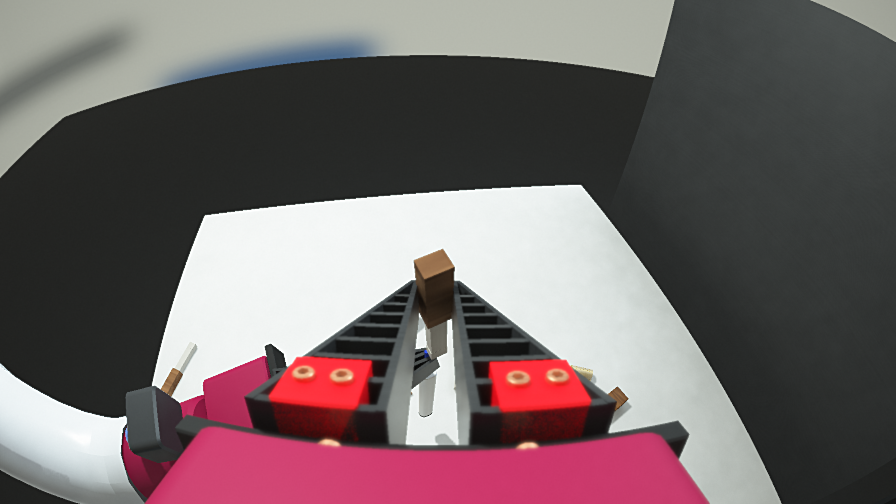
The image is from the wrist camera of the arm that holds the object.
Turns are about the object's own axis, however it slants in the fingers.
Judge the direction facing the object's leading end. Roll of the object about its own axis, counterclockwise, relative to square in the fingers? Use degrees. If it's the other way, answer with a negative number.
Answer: -27
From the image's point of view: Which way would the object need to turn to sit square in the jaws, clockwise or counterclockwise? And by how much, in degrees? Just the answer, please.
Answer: clockwise, 27°
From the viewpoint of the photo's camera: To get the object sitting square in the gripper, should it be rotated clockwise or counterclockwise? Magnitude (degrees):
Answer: clockwise, 27°
